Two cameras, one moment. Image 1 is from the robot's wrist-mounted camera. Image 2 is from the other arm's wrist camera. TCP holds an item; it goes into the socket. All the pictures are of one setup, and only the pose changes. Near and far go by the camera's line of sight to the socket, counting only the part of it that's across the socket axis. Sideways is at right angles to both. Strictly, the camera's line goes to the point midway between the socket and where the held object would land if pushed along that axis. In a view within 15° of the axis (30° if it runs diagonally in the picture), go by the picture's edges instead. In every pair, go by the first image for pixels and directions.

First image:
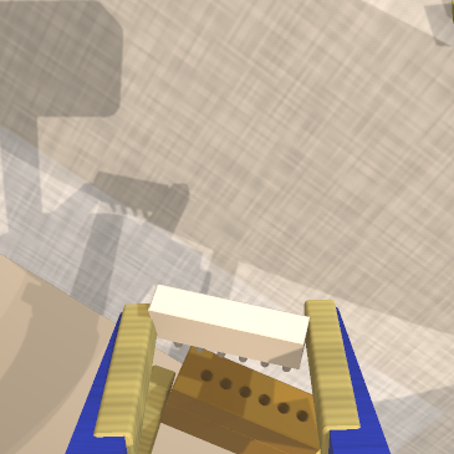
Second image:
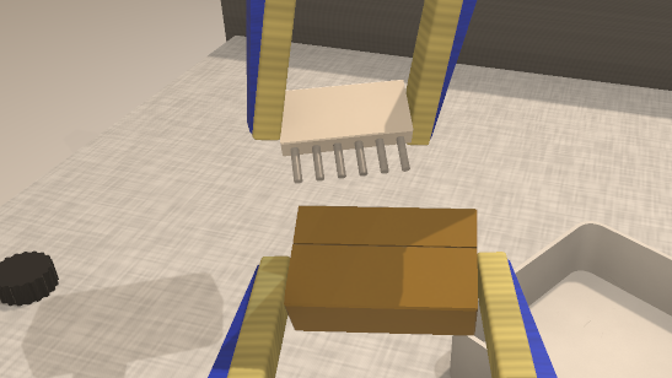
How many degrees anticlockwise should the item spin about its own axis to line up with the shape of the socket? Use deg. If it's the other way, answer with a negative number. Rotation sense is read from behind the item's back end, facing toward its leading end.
-6
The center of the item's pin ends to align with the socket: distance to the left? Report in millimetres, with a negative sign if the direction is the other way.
-9.3
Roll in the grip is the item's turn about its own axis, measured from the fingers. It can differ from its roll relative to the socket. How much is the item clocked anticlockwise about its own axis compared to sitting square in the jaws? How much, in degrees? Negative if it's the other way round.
-15
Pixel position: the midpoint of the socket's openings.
[255, 395]
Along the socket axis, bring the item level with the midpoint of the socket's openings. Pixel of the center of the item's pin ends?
[220, 378]

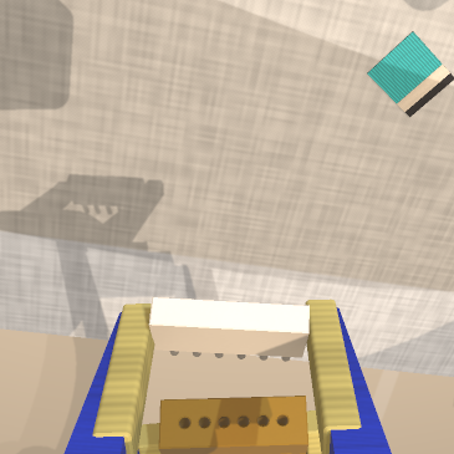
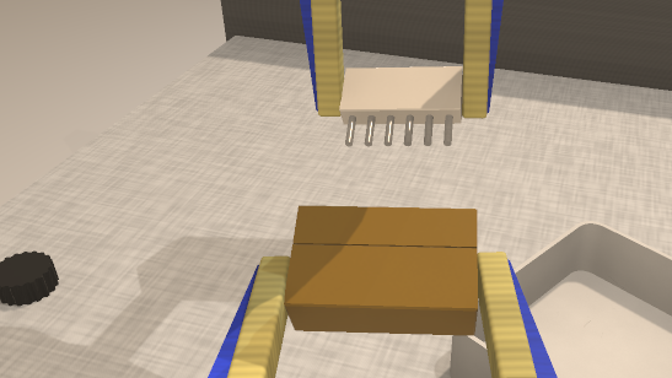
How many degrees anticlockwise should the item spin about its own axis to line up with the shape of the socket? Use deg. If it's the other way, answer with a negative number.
+4
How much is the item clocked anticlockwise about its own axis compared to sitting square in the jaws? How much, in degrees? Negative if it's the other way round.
-4
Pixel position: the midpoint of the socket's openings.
[233, 421]
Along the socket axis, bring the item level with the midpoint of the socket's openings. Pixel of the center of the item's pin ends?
[233, 393]

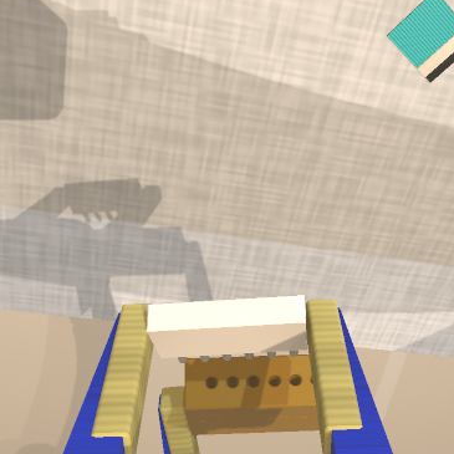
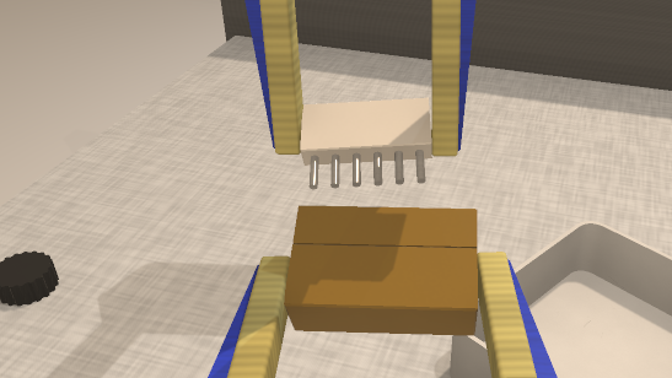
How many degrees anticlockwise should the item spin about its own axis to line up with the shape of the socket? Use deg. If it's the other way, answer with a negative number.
0
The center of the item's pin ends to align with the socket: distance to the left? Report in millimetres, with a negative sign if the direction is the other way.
-6.0
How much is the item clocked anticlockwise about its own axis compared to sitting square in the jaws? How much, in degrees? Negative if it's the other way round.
0
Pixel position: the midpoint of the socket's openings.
[264, 380]
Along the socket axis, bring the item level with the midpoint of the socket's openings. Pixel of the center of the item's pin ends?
[239, 373]

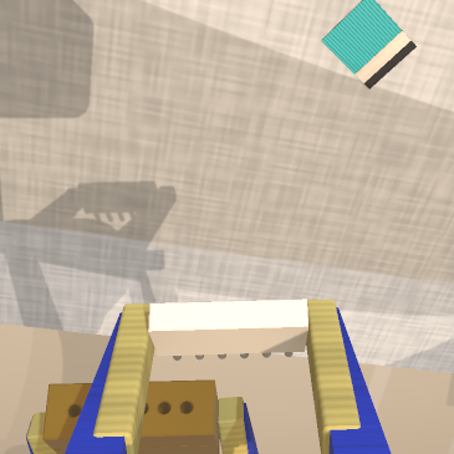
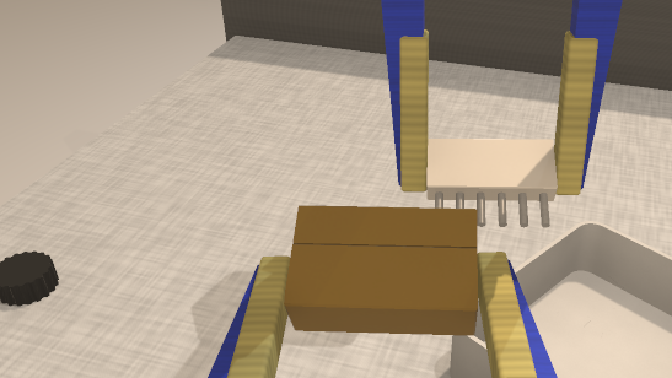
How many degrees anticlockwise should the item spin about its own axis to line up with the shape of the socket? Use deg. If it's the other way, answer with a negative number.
0
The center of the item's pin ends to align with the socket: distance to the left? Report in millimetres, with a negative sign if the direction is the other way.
+25.6
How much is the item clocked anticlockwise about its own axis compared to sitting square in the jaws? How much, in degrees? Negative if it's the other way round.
0
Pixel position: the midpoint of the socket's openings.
[130, 408]
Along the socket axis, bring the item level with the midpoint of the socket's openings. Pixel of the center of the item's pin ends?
[233, 364]

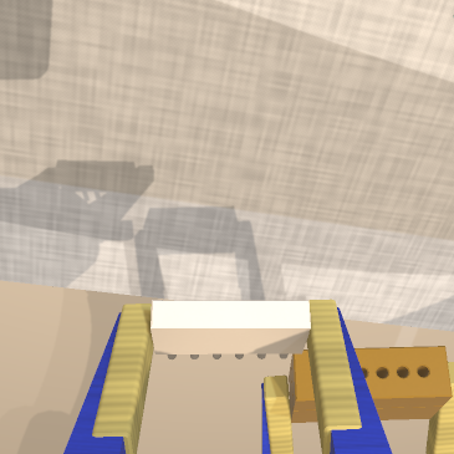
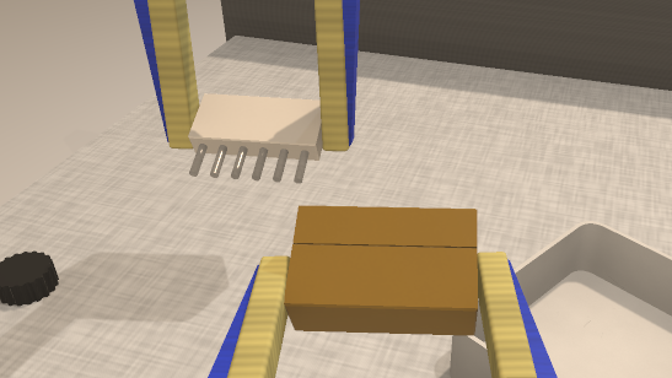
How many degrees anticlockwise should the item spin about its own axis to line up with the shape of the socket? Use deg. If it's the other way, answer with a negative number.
0
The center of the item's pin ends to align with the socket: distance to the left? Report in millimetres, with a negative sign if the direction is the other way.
-34.1
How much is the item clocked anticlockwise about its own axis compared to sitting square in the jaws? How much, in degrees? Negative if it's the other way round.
0
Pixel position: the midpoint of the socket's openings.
[372, 372]
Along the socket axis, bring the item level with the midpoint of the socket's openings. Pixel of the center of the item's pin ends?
[229, 371]

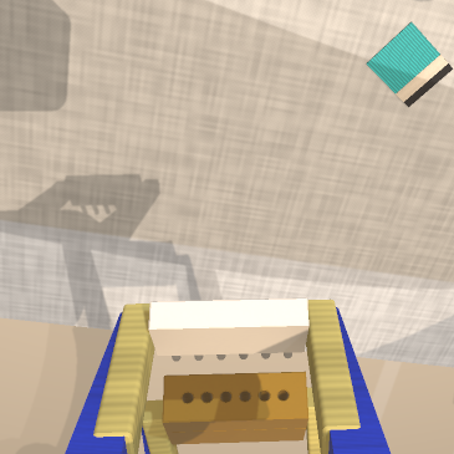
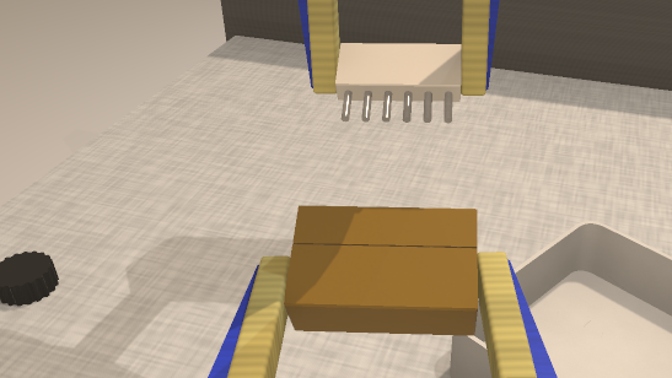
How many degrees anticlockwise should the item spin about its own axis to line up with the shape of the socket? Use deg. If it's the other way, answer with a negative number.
0
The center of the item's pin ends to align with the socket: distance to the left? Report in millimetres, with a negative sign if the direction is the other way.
0.0
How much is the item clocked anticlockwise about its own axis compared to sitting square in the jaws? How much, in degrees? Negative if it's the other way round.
0
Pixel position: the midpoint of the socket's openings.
[235, 396]
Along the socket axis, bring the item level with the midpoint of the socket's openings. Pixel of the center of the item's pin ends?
[235, 396]
